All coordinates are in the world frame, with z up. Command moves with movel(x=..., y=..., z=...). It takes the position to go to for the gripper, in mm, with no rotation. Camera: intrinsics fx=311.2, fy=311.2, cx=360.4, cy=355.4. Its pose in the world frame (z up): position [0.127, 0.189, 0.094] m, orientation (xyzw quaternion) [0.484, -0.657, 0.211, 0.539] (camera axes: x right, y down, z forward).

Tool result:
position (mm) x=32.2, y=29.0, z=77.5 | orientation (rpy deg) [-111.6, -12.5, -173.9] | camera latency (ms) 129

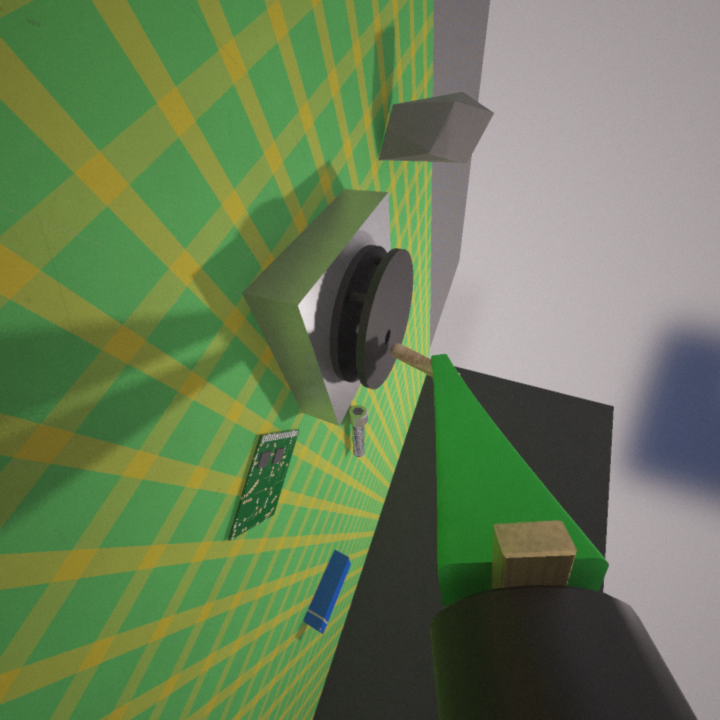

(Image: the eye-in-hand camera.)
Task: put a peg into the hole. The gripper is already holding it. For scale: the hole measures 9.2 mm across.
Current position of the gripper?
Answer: x=32.2, y=29.0, z=77.5
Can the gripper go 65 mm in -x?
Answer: movel(x=-32.8, y=29.0, z=77.5)
